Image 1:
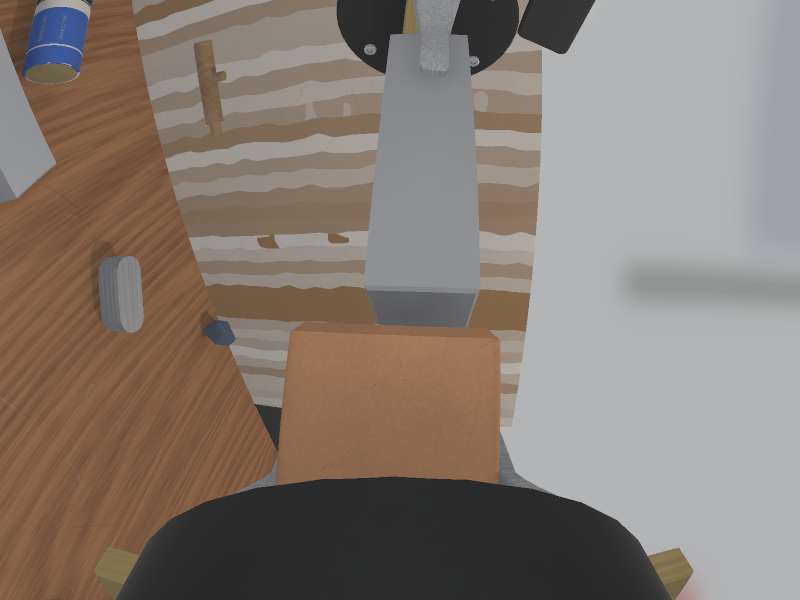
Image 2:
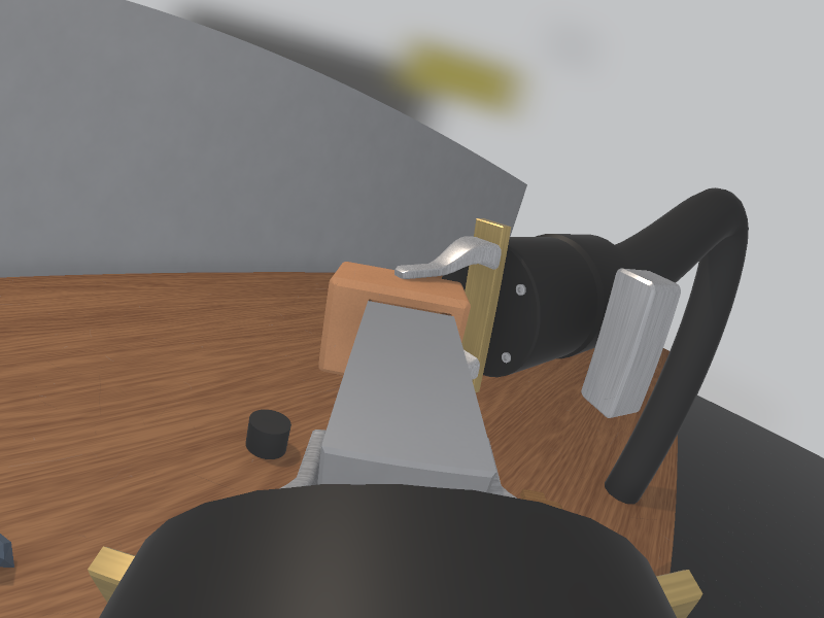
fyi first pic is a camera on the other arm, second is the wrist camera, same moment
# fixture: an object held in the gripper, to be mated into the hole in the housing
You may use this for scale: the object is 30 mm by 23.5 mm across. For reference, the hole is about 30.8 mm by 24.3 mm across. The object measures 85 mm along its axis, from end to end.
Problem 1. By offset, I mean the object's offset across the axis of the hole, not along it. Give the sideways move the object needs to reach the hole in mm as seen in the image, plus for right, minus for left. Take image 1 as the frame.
-3 mm
